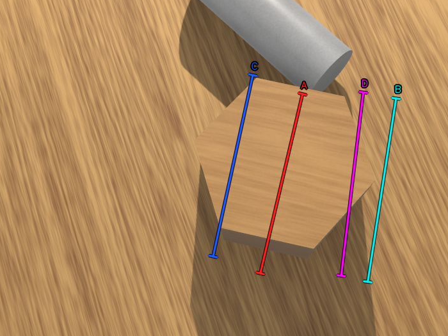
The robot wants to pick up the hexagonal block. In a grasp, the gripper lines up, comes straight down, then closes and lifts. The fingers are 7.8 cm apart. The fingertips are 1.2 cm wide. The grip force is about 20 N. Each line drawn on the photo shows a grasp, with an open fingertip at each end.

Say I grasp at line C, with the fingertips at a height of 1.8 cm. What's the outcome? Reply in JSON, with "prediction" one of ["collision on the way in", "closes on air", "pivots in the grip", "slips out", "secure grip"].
{"prediction": "secure grip"}
